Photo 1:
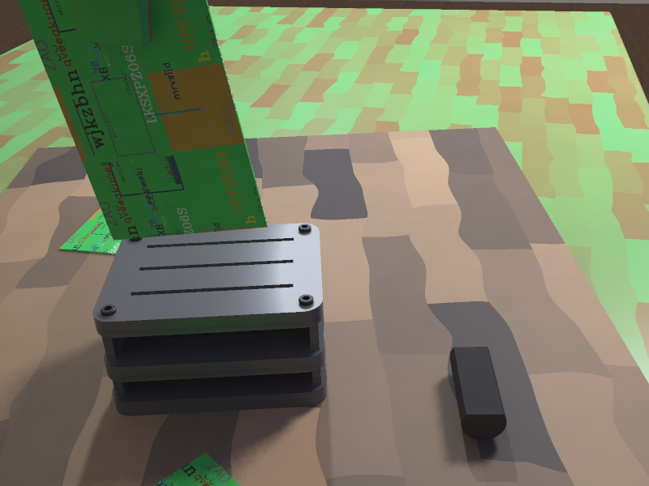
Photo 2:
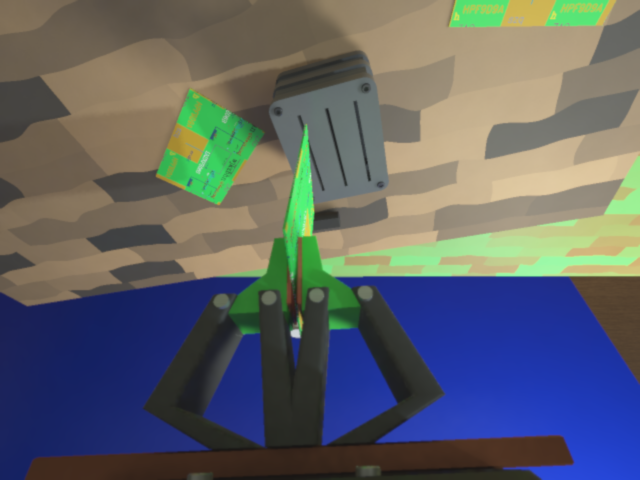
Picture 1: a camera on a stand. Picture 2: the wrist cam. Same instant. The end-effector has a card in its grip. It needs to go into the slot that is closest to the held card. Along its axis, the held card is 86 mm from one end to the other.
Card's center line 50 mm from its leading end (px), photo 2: x=302, y=227
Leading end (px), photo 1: x=189, y=233
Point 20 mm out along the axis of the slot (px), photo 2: x=311, y=176
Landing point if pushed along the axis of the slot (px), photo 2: x=310, y=150
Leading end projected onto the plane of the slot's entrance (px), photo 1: x=197, y=290
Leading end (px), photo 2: x=309, y=172
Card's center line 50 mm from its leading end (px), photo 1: x=139, y=87
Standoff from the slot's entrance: 22.2 mm
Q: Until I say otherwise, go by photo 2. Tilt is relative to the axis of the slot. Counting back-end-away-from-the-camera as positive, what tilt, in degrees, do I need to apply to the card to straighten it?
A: 8 degrees
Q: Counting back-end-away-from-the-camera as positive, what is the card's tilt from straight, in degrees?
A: -8 degrees
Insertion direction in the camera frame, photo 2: [0.00, -0.74, 0.68]
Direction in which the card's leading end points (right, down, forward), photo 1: [0.19, 0.84, 0.50]
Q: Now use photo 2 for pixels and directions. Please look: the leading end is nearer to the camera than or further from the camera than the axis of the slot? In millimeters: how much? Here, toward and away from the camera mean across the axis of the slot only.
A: Nearer, 4.7 mm
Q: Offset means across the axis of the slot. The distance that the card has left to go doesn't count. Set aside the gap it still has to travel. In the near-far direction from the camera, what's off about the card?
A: It's too near the camera.
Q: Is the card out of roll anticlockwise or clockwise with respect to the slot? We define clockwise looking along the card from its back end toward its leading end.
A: Clockwise
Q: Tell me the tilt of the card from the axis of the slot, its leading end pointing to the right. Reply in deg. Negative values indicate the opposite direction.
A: 3
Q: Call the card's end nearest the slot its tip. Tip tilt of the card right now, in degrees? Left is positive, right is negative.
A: -3°
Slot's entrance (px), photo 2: x=312, y=157
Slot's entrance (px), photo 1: x=211, y=289
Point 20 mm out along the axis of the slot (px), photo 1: x=204, y=238
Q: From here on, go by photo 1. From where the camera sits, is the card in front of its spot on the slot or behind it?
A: behind
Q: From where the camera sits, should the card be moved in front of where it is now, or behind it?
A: in front
